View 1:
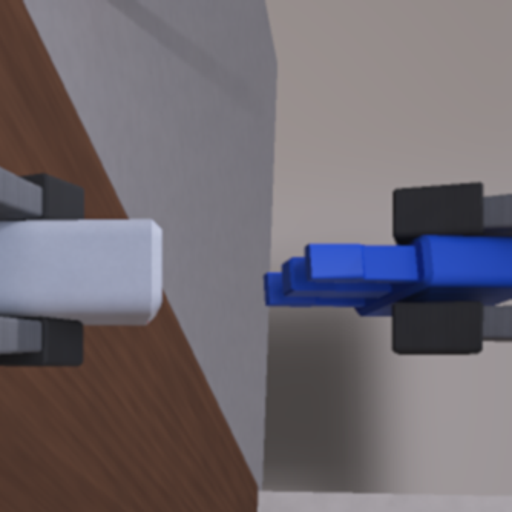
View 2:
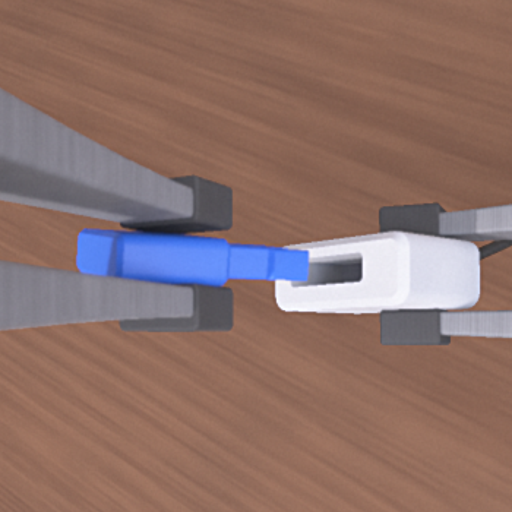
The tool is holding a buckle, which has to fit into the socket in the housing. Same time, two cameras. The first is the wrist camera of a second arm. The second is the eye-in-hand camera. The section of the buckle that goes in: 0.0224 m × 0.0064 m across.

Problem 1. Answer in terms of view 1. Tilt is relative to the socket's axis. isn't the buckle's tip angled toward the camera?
yes

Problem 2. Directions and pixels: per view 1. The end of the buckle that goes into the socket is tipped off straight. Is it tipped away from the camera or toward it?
toward

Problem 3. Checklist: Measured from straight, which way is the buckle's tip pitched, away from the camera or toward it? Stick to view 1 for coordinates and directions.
The tip is pitched 14° toward the camera.

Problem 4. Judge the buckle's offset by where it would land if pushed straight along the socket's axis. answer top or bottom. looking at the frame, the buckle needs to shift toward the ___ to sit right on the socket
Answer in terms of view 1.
bottom

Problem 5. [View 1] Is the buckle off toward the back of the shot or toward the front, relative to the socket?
Toward the front

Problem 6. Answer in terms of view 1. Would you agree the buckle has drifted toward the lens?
Yes
